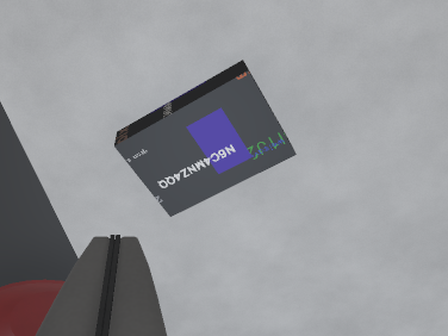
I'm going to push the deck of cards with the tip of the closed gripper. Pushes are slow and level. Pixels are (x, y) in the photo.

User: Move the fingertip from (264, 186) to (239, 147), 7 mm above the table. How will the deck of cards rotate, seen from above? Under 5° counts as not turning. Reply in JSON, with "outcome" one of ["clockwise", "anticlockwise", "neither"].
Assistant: {"outcome": "anticlockwise"}
